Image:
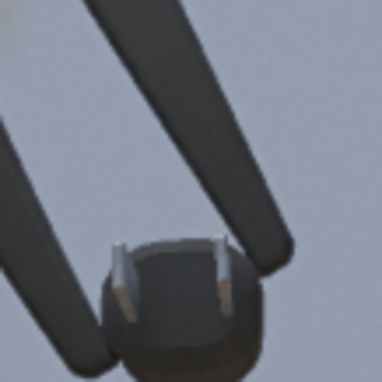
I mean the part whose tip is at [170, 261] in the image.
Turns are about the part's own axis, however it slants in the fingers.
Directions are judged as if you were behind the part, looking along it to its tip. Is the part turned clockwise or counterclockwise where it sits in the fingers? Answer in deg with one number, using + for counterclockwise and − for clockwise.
26.7
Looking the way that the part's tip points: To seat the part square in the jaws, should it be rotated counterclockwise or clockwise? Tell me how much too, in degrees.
clockwise, 26.7°
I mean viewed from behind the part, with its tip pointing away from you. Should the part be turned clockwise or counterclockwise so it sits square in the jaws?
clockwise
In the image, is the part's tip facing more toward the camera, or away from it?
toward
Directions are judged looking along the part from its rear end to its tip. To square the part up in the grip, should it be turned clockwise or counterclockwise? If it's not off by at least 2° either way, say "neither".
clockwise
